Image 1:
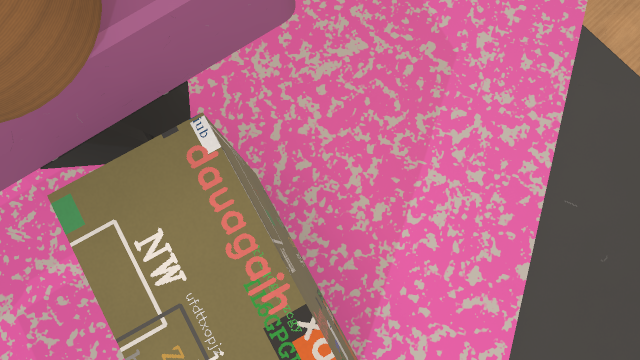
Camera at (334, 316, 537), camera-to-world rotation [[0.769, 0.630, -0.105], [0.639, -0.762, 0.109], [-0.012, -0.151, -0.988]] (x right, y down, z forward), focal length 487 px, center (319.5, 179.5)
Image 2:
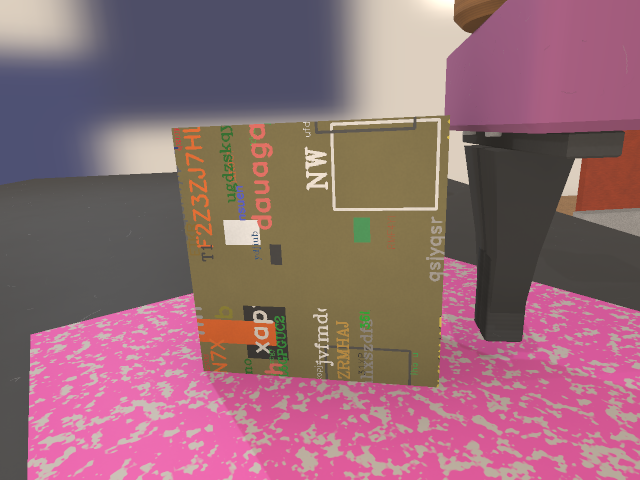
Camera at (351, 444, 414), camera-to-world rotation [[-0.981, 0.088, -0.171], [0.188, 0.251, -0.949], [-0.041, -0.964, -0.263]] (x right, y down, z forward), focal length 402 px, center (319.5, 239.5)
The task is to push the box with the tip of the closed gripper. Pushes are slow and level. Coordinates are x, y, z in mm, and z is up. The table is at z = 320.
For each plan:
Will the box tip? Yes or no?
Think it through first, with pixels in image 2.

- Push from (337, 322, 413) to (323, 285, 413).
Center of mass: (319, 244)
Path: (287, 136) to (313, 133)
The push is 93 mm up, and the edge of the base is 22 mm past the center of mass.
Tipping takes table friction over about 0.2, and most tables have more.
Answer: Yes
